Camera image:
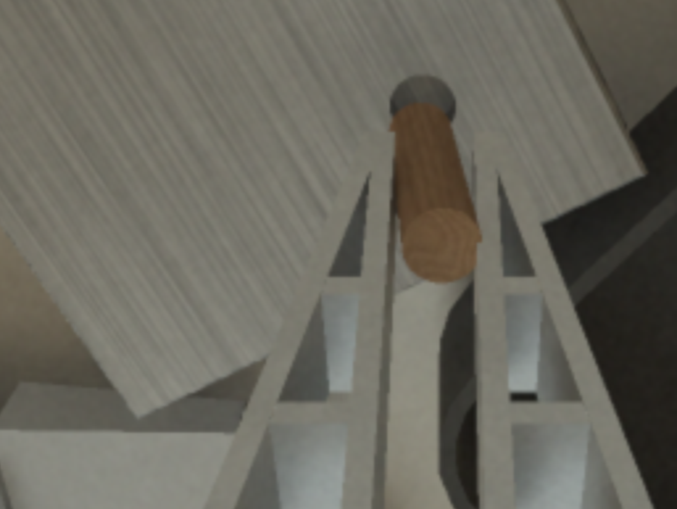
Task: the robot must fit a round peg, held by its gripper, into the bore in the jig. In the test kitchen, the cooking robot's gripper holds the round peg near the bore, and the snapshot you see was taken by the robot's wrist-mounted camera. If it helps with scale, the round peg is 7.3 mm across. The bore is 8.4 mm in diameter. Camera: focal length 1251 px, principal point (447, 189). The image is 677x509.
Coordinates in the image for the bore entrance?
(422, 106)
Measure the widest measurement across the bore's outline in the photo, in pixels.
66 px
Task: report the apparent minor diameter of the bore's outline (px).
63 px
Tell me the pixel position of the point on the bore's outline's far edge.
(420, 138)
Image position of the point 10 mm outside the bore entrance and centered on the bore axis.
(421, 131)
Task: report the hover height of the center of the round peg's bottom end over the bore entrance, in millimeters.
15.1 mm
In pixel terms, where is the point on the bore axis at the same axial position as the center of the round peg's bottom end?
(420, 145)
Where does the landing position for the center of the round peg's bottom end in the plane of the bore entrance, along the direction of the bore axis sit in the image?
(422, 95)
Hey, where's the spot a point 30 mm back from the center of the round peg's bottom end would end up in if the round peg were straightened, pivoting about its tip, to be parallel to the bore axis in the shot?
(413, 234)
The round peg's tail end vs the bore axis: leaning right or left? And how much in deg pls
right, 4.4°
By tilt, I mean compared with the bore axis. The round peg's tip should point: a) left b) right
b
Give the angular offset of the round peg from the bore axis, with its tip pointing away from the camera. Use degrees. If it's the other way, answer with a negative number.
+1.1
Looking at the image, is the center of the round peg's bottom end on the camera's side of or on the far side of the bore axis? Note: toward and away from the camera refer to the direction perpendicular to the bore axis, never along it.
camera's side
